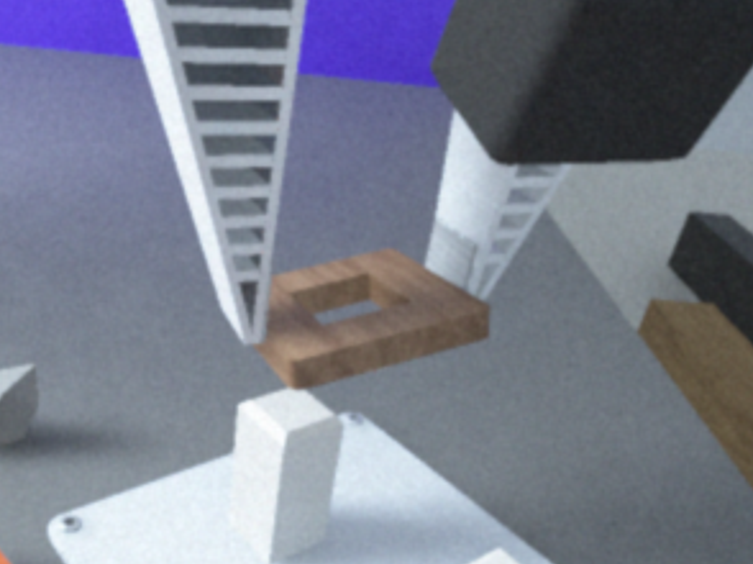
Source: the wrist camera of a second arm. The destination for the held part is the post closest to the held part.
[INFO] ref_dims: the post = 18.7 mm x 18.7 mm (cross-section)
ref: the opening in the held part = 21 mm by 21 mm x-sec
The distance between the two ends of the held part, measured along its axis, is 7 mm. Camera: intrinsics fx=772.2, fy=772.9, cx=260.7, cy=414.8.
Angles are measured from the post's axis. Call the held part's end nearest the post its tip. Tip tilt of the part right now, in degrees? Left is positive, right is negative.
-12°

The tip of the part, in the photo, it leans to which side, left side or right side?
right

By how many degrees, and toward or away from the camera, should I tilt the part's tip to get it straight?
3 degrees, away from the camera.

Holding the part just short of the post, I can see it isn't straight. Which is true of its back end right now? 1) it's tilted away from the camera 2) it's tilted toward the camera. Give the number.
1

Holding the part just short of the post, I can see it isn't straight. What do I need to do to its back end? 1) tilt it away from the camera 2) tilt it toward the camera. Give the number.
2

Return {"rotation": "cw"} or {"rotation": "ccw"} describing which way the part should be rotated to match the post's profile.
{"rotation": "ccw"}

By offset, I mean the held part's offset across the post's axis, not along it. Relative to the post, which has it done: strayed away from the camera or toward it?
away

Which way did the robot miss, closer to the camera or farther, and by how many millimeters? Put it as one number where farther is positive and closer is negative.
+5 mm

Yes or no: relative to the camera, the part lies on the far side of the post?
Yes

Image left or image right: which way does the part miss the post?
Image right

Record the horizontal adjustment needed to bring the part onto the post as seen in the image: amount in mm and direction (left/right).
10 mm left

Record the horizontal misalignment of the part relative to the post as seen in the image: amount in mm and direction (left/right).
10 mm right
